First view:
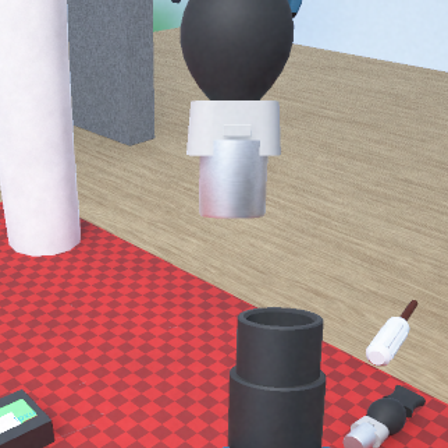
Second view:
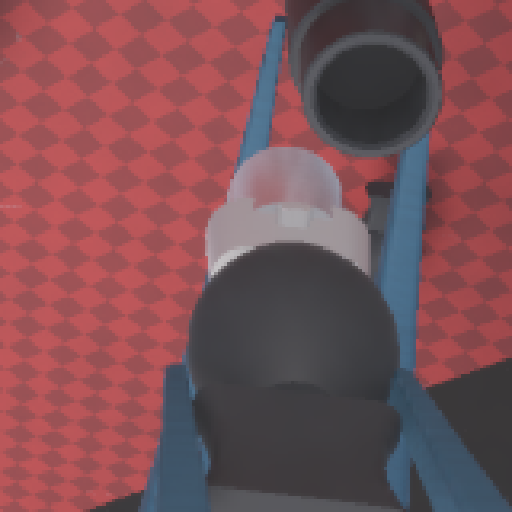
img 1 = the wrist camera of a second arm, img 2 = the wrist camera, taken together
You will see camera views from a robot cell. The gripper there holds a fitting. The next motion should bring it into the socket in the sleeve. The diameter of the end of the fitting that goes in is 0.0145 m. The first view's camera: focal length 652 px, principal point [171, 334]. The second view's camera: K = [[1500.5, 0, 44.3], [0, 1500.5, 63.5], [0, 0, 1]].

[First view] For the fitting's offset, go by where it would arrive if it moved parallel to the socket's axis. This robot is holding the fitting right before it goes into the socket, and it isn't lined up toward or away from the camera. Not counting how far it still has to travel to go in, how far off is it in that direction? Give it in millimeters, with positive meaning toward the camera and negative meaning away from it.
+6 mm

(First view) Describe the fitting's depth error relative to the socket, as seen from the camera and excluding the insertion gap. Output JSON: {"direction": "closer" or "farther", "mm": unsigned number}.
{"direction": "closer", "mm": 6}
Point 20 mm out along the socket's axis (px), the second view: [383, 159]
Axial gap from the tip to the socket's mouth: 24 mm
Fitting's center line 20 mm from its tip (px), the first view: [234, 118]
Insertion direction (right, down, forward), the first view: [0.00, 0.96, 0.27]
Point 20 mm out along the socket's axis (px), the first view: [284, 231]
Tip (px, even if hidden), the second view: [285, 193]
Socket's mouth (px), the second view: [372, 96]

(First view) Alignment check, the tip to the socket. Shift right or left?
Right
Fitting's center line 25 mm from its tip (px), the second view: [289, 295]
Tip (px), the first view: [231, 215]
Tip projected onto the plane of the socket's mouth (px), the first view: [229, 321]
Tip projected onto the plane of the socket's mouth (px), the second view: [281, 116]
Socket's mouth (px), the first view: [280, 316]
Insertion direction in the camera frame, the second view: [0.12, -0.39, 0.91]

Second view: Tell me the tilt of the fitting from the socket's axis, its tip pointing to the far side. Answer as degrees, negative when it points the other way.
0
